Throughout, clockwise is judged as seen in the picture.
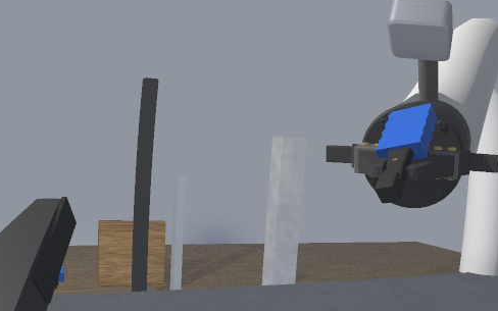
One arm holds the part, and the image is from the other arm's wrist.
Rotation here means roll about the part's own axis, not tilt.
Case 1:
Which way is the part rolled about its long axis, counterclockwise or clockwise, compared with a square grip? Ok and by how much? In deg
19 degrees counterclockwise
